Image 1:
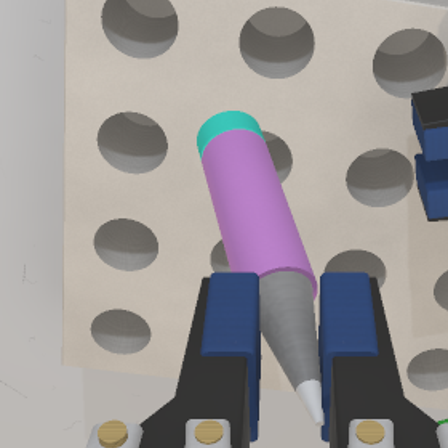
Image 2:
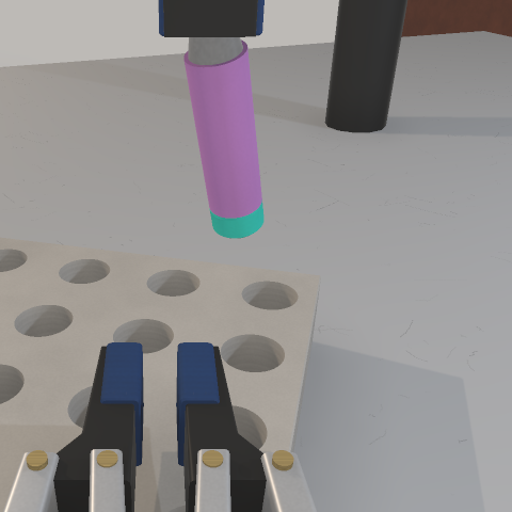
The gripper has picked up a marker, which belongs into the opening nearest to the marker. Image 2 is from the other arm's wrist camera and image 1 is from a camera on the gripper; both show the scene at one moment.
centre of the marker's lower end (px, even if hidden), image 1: (228,135)
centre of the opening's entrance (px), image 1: (276,43)
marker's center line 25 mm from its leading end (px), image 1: (247,197)
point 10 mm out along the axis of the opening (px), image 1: (276,57)
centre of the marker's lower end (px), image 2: (238,223)
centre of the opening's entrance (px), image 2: (252,352)
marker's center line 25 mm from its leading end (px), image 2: (229,159)
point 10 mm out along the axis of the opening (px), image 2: (254,329)
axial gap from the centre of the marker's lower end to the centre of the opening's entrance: 43.6 mm
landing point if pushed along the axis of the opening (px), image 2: (233,331)
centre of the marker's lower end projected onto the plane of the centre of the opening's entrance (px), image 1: (236,66)
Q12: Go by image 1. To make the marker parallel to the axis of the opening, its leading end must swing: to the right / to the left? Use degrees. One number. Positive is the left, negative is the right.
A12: -14
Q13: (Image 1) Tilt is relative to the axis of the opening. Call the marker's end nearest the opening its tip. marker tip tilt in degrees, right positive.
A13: -14
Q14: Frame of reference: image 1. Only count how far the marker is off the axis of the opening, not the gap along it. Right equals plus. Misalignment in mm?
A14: -11.4 mm
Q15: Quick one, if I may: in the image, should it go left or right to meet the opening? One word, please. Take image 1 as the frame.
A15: right
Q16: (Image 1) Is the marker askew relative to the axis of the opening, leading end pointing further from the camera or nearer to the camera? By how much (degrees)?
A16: nearer, 7°
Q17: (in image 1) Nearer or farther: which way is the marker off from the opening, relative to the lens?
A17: Farther
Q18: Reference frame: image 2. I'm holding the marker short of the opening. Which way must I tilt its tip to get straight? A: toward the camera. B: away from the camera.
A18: A
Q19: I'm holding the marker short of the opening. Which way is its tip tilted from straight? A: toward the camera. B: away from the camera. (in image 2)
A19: B
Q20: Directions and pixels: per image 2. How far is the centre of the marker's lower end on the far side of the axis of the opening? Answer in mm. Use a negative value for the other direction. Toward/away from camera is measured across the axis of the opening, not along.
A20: +12.1
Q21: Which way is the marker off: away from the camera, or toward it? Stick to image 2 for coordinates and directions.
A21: away
